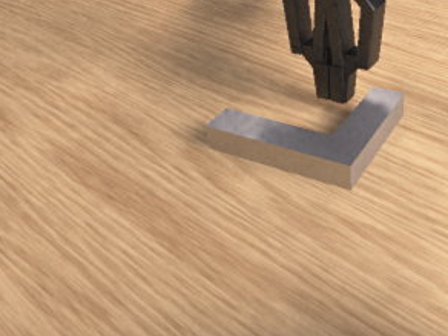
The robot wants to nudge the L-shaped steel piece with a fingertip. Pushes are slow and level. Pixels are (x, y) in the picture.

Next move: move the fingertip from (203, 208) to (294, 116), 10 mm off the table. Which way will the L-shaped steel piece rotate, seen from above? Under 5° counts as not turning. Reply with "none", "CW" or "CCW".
CW
